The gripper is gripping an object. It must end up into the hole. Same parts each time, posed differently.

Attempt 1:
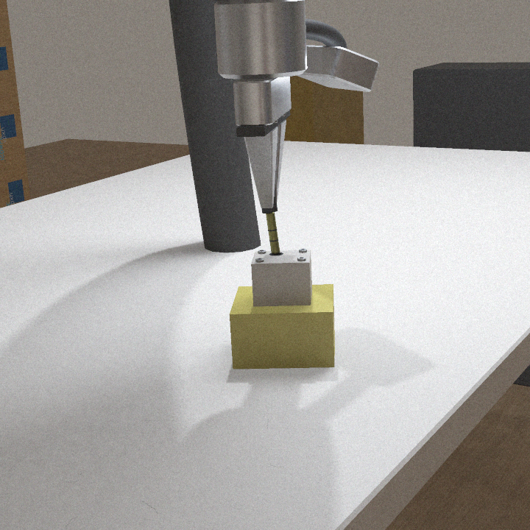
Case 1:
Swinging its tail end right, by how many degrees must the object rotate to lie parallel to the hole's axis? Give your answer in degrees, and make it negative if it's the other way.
5
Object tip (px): (275, 253)
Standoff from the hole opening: 1.3 mm

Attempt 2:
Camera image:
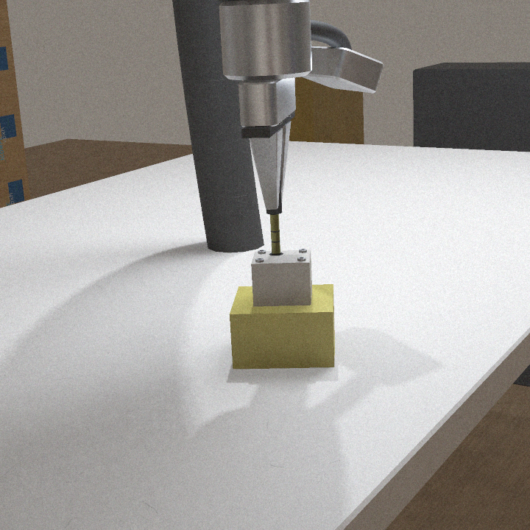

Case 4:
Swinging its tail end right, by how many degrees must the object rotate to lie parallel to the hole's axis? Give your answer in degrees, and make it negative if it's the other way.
0
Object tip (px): (276, 253)
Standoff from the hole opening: 0.2 mm

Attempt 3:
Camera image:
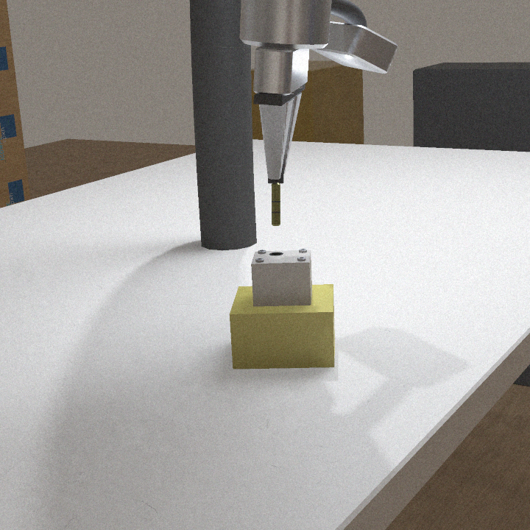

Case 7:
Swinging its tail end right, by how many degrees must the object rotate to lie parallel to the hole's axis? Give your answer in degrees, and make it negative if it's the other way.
-2
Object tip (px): (276, 226)
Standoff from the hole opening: 21.4 mm

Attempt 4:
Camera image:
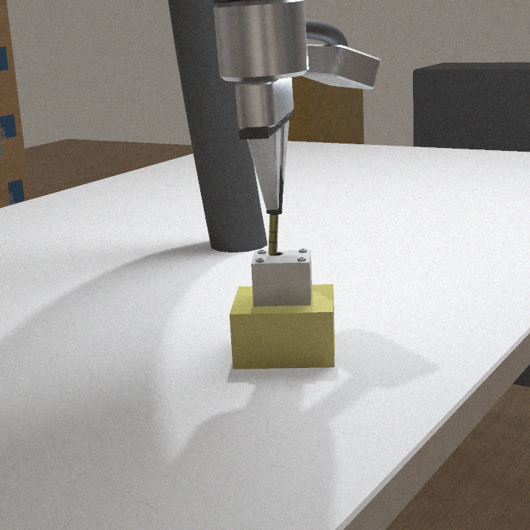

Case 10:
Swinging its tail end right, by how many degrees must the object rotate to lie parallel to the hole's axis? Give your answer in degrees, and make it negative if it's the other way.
-5
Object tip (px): (272, 254)
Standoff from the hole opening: 0.3 mm

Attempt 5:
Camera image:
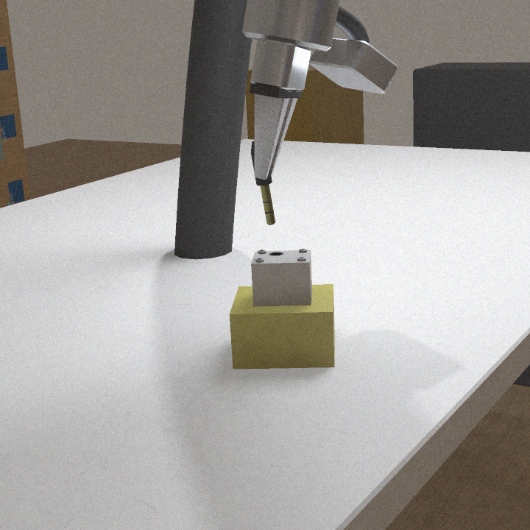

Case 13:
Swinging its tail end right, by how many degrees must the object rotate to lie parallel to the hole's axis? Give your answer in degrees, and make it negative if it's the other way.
7
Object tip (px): (271, 224)
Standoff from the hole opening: 23.3 mm

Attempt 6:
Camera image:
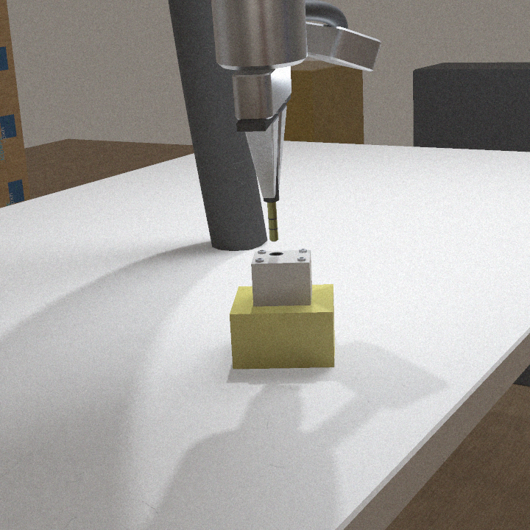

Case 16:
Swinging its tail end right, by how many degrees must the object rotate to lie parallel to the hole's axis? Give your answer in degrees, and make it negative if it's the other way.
1
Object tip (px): (274, 240)
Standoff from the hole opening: 10.6 mm

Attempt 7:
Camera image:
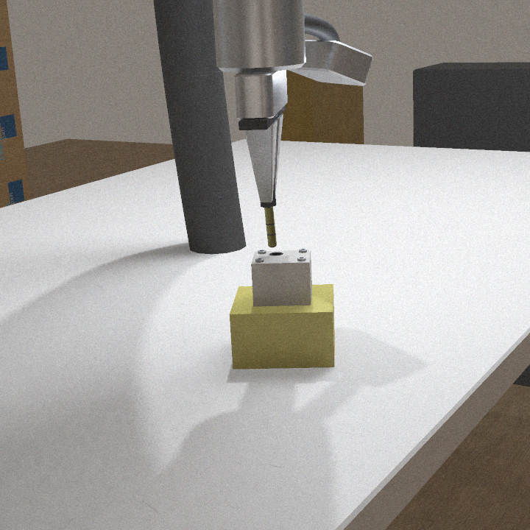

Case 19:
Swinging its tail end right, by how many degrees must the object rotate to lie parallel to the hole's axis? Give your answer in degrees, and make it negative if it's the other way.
3
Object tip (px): (272, 246)
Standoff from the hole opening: 5.4 mm

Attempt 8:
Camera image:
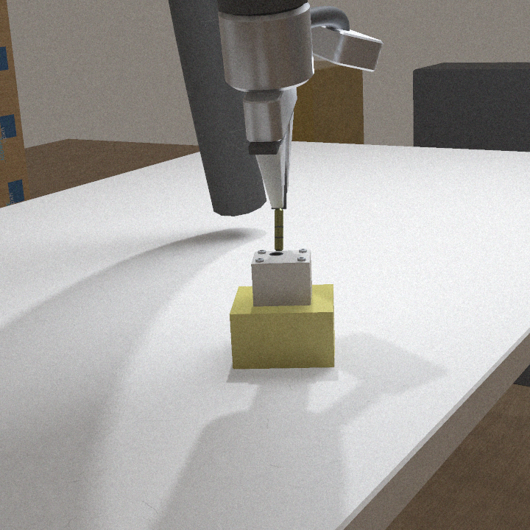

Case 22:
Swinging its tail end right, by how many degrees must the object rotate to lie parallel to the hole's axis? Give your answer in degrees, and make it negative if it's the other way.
-3
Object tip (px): (278, 250)
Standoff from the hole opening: 0.8 mm
